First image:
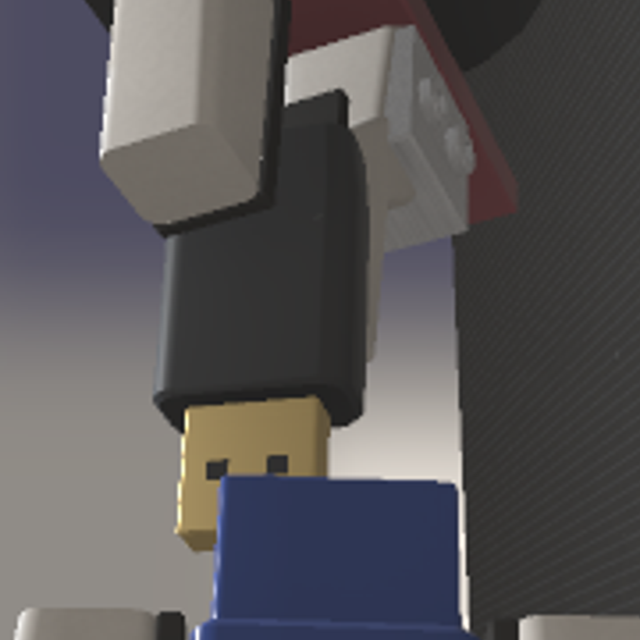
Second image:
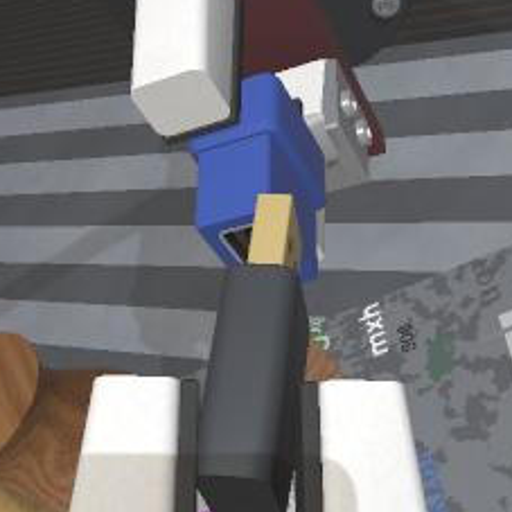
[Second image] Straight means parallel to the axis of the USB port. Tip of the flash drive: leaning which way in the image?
Right
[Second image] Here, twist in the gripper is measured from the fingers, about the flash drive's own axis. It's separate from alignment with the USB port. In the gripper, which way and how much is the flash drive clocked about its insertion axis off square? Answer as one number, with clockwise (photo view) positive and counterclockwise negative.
-11°
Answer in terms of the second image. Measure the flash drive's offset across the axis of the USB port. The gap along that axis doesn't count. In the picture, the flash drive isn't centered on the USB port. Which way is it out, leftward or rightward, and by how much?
Rightward, 3.0 mm
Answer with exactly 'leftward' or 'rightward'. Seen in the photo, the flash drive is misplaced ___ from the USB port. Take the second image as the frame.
rightward
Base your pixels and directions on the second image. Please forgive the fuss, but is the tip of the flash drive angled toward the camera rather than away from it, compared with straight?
Yes
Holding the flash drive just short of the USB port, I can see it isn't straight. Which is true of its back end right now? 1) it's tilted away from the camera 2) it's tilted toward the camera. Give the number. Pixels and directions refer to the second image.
1
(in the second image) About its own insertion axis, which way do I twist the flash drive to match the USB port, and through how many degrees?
Counterclockwise, through 16 degrees.
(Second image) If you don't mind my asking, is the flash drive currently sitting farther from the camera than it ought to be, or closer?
closer
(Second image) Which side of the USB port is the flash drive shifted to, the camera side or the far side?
The camera side, 8.9 mm.
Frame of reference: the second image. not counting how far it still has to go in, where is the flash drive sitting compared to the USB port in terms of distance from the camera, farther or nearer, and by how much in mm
nearer, 8.9 mm
